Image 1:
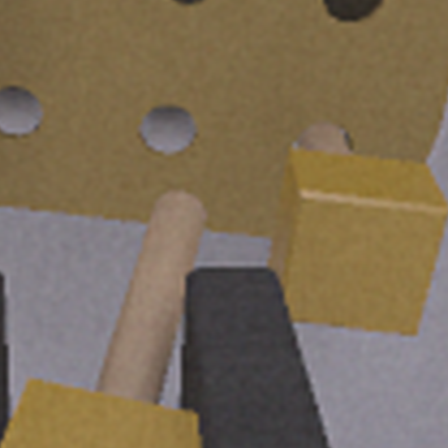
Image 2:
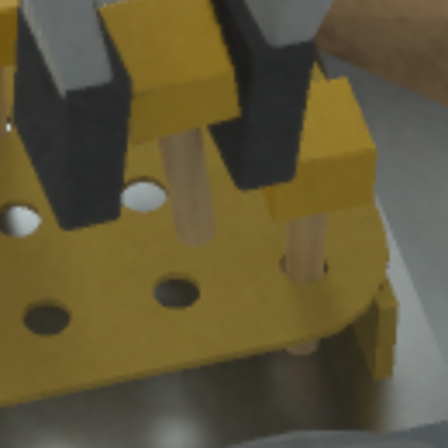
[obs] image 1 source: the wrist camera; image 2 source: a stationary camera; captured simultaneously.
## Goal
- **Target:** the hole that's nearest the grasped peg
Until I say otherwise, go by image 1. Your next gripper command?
Tilt the grasped peg's back end 9 deg to the right and 8 deg toward the viewer, pivoting on its leading end. Shift the grasped peg 1.7 mm to the left and 3.2 mm toward the viewer. Then guide it straight in.
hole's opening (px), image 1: [168, 131]
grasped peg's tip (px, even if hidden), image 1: [180, 209]
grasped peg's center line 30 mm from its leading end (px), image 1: [128, 390]
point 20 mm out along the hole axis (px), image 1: [165, 197]
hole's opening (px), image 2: [176, 290]
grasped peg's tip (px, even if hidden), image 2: [195, 230]
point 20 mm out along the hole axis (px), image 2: [176, 200]
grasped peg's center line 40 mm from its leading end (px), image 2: [169, 79]
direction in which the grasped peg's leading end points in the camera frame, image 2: [0.06, 0.46, 0.89]
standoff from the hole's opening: 16.4 mm
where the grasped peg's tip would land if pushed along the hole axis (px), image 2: [195, 303]
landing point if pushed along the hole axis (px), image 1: [181, 154]
